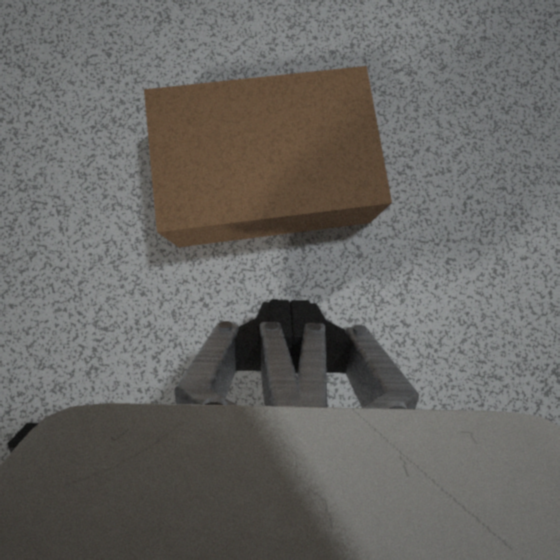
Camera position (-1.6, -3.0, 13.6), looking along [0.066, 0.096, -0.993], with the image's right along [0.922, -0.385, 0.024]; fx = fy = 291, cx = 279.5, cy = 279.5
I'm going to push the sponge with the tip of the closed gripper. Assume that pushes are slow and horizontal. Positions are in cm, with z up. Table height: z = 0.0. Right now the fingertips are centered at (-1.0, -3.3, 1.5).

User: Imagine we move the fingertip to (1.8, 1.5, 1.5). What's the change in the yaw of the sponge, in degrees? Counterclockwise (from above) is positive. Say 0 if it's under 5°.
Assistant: 14

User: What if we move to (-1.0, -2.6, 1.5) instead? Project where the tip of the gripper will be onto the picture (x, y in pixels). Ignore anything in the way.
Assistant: (282, 299)

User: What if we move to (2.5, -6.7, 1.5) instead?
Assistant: (401, 360)
